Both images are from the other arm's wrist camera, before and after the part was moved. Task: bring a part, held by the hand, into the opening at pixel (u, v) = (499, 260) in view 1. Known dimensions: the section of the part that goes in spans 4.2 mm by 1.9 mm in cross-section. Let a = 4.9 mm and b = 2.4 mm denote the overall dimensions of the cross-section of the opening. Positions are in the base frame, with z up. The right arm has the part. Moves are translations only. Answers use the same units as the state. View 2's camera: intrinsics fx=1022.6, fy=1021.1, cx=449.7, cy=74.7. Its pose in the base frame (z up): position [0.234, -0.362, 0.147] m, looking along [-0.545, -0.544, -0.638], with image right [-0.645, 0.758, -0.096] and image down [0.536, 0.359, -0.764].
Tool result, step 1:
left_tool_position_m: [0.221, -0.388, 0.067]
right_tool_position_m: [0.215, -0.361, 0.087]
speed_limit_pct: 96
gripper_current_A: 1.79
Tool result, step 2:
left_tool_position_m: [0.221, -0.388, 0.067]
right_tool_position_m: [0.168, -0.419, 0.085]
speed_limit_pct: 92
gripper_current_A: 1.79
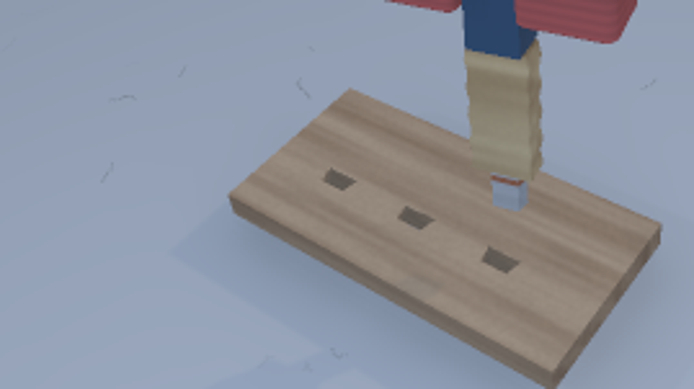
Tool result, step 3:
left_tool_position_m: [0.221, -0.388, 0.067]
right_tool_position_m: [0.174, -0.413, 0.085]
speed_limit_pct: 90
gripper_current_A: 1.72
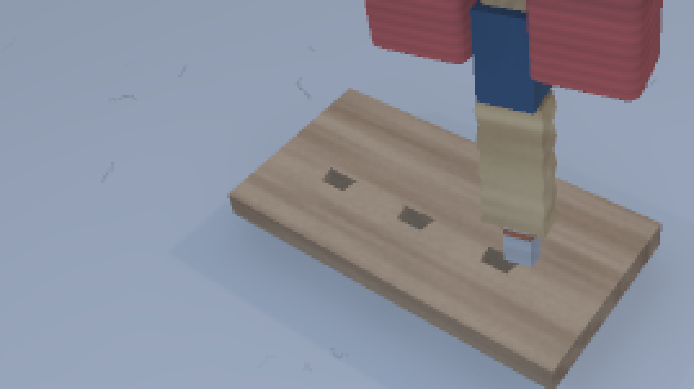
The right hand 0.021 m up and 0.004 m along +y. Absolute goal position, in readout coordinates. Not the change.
[0.174, -0.409, 0.106]

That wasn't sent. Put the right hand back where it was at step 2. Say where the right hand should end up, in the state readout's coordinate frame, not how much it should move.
[0.168, -0.419, 0.085]
